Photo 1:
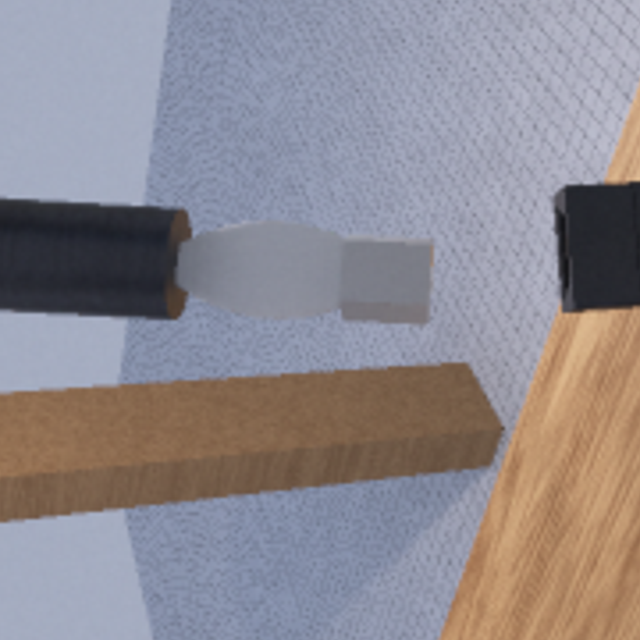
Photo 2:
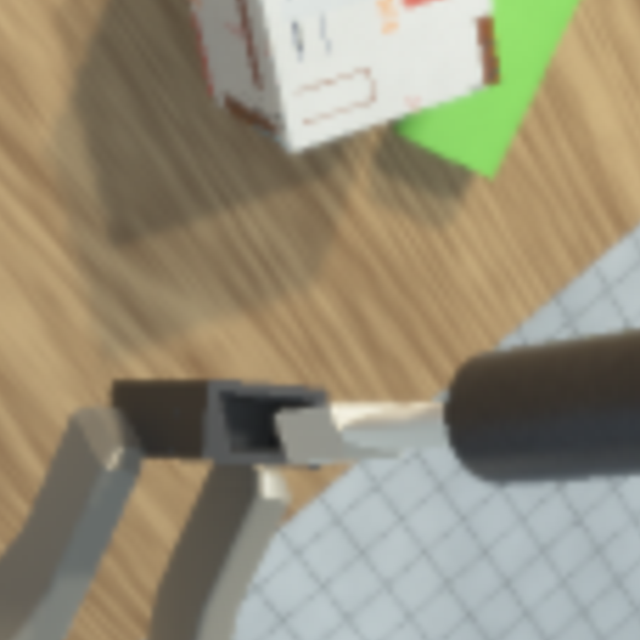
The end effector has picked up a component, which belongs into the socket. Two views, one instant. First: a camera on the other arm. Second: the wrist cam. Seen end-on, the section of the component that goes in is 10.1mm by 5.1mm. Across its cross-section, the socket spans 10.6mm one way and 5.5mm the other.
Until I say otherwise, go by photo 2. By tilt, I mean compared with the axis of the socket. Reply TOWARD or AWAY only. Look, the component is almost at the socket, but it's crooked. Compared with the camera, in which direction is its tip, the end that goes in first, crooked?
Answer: TOWARD
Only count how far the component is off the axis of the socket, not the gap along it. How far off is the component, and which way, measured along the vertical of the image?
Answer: 1.2 mm toward the bottom
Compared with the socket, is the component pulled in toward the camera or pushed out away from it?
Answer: Pulled in
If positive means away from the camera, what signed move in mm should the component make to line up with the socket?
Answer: +2.2 mm
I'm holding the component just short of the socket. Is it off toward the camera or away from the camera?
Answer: It's off toward the camera.
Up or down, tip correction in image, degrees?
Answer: Up 5.2°
